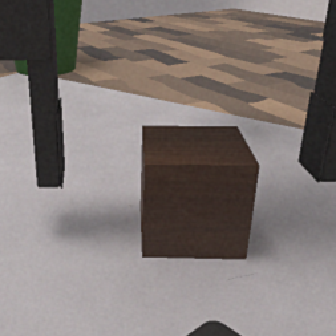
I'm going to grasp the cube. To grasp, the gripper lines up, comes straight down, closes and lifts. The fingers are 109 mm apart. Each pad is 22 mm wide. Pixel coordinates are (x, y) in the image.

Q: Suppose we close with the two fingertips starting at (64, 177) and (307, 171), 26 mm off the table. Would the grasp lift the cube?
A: Yes.
